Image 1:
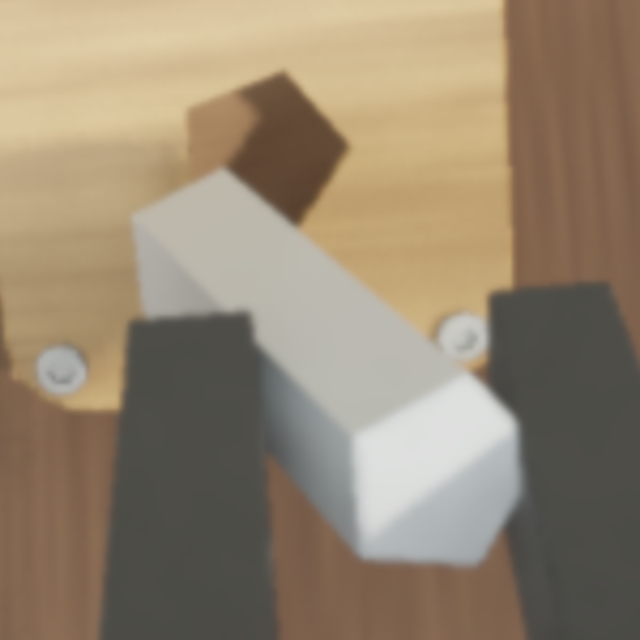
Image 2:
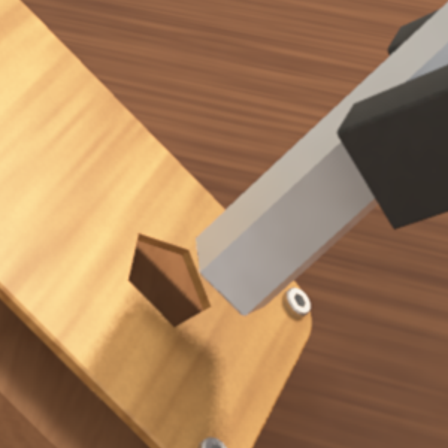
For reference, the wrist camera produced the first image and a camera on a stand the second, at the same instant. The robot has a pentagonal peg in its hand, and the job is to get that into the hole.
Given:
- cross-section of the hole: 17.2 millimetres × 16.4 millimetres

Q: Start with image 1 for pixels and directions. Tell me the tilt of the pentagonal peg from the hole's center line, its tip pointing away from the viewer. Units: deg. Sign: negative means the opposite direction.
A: 2
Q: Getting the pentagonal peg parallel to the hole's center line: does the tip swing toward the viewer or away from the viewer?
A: Toward
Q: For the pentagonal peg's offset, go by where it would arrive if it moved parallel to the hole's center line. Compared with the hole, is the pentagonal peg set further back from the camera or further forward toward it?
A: Further back
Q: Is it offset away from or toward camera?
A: Away
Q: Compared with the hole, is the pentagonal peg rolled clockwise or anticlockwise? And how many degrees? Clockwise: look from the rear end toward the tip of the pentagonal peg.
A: 0 deg
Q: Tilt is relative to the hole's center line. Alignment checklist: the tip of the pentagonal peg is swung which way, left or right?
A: left
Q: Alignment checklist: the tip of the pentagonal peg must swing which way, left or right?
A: right
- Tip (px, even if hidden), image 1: (203,249)
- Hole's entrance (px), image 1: (263,154)
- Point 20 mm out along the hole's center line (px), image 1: (269,223)
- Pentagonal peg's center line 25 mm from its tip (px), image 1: (294,337)
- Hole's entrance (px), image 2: (168,279)
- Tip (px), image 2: (226,280)
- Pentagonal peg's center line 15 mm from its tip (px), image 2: (294,217)
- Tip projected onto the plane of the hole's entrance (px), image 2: (173,320)
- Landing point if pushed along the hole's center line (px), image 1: (203,201)
